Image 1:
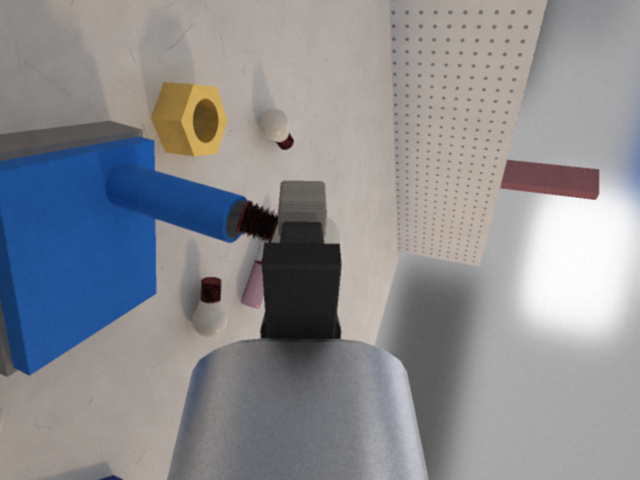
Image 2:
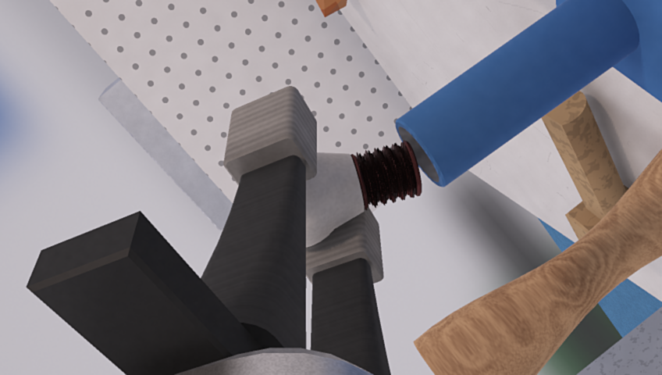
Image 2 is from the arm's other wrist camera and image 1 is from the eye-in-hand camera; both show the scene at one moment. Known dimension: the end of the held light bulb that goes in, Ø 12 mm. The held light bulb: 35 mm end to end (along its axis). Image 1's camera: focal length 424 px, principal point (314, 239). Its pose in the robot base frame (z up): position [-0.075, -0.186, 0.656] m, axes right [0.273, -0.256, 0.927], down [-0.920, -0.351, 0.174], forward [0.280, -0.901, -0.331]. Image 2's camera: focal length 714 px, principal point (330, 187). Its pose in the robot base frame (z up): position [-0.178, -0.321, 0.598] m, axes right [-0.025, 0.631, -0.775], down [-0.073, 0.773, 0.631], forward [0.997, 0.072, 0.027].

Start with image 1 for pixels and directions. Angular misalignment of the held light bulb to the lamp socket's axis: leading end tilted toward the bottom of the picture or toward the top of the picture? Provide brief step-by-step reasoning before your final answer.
Leading end at (242, 216)
10 mm back along its center line: (270, 226)
If it were straight, that would be at (269, 224)
The difference has a component of 2.0 px toward the bottom of the picture
At about 3.06 px/mm, that's 2.0 / 3.06 = 0.7 mm
Its back end leans asin(0.7 / 10) = 4° that way, so its leading end points toward the top of the picture
So: up

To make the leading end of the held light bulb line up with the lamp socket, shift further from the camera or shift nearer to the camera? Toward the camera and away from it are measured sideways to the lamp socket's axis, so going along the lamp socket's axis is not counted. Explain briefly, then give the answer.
Image 1: leading end at (242, 216), lamp socket at (237, 219)
Image 2: leading end at (413, 167), lamp socket at (418, 154)
Let g be the gap along the axis, d the offset away from image 1's camera, and s the offset downward in image 1
s ≈ -1.6 mm
In image 1 it looks 1.2 mm out along the axis: 0.89 g + 0.46 d = 1.2
In image 2 it looks 1.7 mm across the axis (down is positive): -0.99 d - 0.16 s = 1.7
Solving: g = 2.1 mm, d = -1.5 mm
So: further

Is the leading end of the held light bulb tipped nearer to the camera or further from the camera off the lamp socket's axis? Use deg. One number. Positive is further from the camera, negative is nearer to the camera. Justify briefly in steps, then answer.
Leading end at (242, 216)
10 mm back along its center line: (270, 226)
If it were straight, that would be at (269, 224)
The difference has a component of 4.2 px further from the camera
At about 1.2 px/mm, that's 4.2 / 1.2 = 3.5 mm
Its back end leans asin(3.5 / 10) = 20° that way, so its leading end points nearer to the camera
So: -20

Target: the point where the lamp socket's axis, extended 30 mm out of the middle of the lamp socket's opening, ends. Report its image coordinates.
(319, 245)

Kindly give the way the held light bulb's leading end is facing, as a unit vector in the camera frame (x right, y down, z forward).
[-0.93, -0.35, -0.07]

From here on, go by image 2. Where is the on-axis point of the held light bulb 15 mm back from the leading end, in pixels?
(341, 186)

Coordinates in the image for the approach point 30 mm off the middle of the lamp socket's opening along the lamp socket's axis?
(295, 241)

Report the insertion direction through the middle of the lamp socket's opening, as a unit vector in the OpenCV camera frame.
[0.82, -0.58, 0.06]

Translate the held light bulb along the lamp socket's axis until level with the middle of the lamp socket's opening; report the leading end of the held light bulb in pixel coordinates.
(422, 162)

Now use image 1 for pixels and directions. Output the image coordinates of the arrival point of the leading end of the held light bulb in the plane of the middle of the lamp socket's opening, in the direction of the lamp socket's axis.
(236, 214)
